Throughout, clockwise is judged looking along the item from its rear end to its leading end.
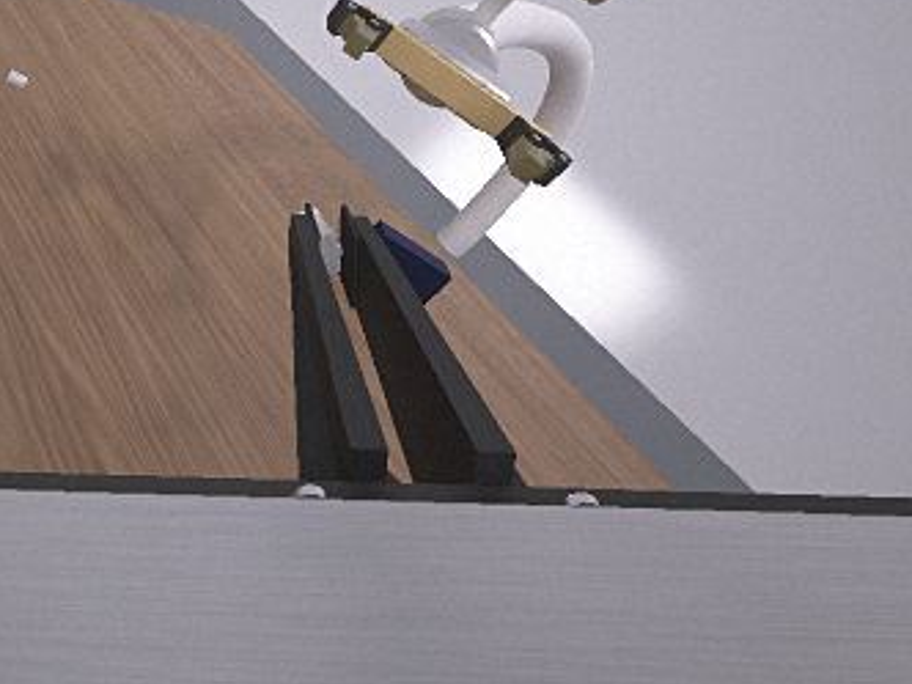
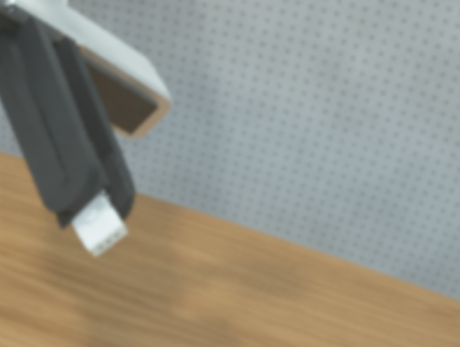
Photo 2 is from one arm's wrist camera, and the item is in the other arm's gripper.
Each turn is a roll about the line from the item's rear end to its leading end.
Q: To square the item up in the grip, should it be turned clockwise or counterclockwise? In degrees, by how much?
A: Clockwise, 17°

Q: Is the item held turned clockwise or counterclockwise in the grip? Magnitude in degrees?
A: Counterclockwise, 17°

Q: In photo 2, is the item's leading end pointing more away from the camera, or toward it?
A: Toward
